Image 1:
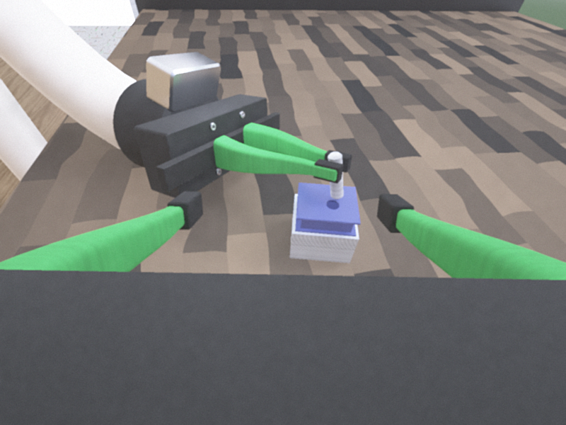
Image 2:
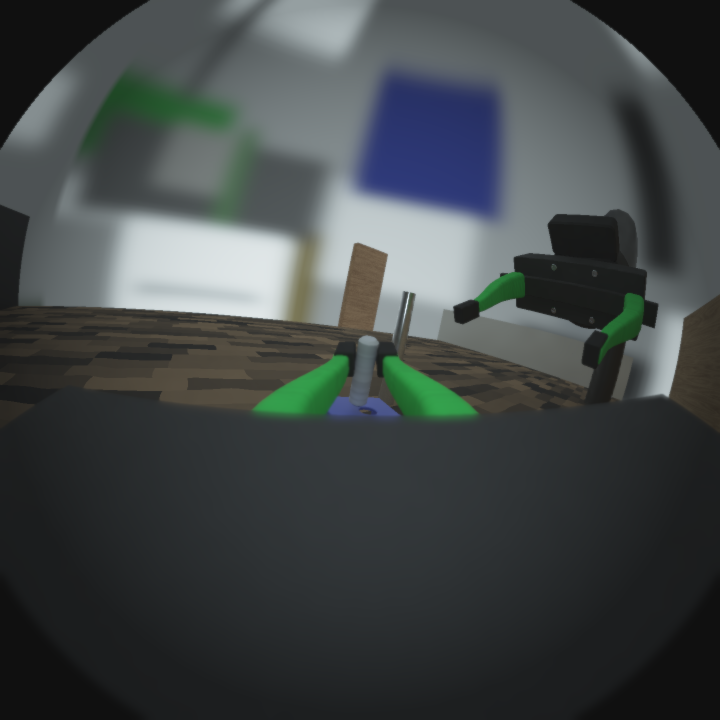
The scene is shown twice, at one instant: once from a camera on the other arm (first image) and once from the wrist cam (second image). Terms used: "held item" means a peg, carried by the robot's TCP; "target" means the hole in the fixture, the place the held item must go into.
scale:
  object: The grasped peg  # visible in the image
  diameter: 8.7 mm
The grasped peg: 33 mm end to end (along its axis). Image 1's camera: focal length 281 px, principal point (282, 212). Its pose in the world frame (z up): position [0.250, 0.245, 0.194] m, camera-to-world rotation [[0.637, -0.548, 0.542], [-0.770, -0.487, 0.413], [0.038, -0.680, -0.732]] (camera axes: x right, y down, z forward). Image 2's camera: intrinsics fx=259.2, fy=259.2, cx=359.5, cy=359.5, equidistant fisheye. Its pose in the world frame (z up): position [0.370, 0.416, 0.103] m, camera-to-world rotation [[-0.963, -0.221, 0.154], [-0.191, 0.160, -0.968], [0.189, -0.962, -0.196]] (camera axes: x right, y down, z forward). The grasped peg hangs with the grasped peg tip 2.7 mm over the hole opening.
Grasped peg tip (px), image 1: (337, 196)
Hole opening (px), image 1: (332, 204)
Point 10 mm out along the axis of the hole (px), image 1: (335, 193)
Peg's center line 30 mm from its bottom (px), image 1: (335, 158)
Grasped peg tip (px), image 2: (357, 403)
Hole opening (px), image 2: (368, 410)
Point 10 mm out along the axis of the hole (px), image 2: (372, 391)
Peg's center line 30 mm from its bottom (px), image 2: (368, 345)
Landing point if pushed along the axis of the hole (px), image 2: (356, 408)
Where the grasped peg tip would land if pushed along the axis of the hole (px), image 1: (336, 199)

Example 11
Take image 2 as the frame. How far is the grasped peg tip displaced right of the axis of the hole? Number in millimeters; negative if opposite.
-5.8

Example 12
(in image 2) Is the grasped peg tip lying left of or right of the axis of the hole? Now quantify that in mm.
Left, 5.8 mm

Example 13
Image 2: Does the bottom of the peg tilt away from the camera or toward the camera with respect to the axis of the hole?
Away

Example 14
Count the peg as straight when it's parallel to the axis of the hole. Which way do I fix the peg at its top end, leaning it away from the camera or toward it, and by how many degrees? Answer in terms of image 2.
Away from the camera, 14.0°

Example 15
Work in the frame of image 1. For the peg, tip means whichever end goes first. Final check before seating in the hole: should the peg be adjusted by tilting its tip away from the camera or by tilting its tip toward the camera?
It should be adjusted by tilting its tip 4.5° away from the camera.

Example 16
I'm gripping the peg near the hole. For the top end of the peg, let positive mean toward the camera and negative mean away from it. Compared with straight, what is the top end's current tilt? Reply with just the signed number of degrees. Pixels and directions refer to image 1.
-4.5
